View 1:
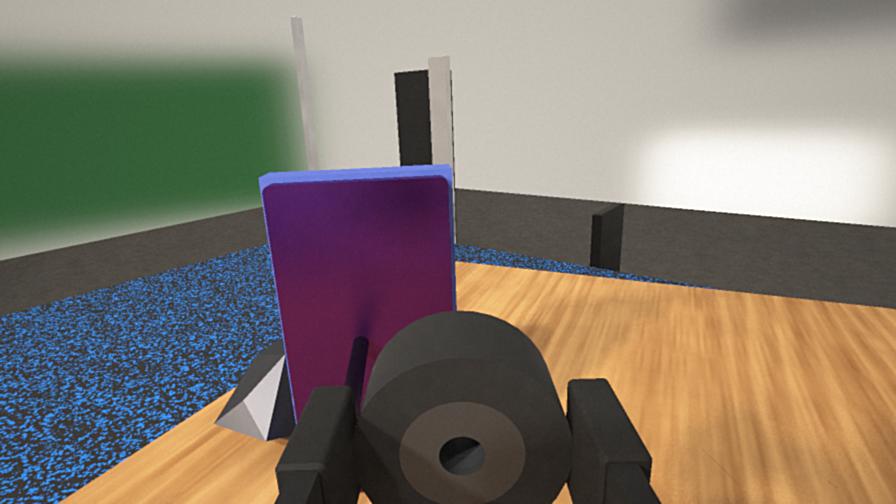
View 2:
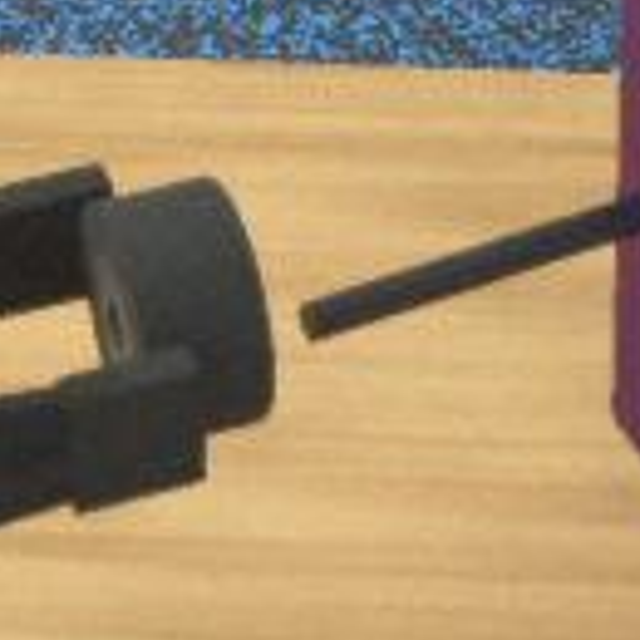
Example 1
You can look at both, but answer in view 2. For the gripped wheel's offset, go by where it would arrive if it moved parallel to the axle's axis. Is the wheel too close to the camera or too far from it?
Too close
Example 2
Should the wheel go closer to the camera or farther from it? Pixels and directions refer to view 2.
Farther
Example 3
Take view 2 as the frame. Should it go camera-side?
No.
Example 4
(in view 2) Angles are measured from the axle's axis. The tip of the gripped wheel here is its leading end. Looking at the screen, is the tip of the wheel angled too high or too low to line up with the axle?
Too low
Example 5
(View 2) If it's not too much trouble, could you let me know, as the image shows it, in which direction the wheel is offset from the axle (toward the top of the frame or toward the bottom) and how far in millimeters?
Toward the top of the frame, 6 mm
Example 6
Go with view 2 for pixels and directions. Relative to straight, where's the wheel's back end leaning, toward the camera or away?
It's leaning away from the camera.
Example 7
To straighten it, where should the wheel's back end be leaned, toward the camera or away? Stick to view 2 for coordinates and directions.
It should be leaned toward the camera.
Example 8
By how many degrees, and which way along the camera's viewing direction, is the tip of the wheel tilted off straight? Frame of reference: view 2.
4° toward the camera
